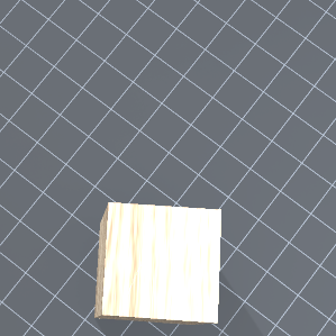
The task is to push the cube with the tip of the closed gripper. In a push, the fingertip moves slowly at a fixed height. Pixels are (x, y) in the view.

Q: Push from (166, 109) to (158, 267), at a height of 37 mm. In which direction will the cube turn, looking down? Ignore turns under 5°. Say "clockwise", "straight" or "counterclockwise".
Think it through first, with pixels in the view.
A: In the view, it goes mostly down.
The center of mass is at (152, 268). Projected to the push's height, it's at (158, 264).
The push's line passes through the center of mass.
Pushing down, through the center of mass, slides it with almost no turn.
Answer: straight
